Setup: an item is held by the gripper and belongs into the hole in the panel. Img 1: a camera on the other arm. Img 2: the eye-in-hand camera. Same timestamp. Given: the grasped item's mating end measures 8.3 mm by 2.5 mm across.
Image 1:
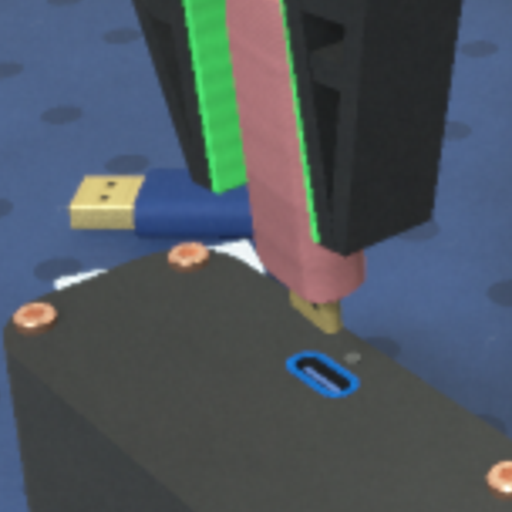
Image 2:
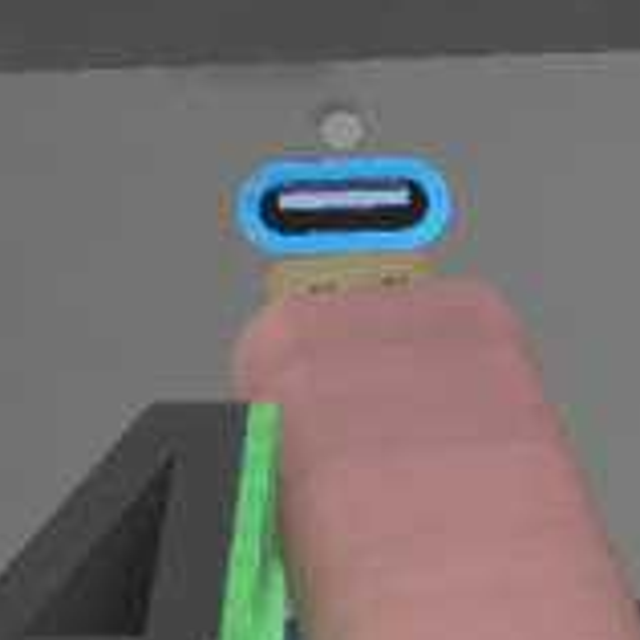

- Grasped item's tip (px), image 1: (316, 314)
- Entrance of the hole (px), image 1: (322, 374)
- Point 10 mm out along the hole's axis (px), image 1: (317, 299)
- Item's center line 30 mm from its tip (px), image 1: (292, 101)
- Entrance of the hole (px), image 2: (343, 205)
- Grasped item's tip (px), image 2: (347, 274)
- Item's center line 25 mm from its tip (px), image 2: (454, 586)
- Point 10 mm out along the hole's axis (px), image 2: (354, 292)
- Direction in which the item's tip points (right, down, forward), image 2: [-0.22, -0.62, 0.76]
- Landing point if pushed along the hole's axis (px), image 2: (338, 206)
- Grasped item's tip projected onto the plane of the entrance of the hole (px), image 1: (321, 373)
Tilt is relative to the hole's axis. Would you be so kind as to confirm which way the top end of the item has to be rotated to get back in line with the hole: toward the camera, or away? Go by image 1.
Away
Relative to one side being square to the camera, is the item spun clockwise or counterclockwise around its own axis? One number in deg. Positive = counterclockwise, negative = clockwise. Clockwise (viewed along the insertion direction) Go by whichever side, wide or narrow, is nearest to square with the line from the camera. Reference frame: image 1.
32
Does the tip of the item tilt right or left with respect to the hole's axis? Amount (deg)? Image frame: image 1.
Right, 2°
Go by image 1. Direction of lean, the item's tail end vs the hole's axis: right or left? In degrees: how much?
Left, 2°
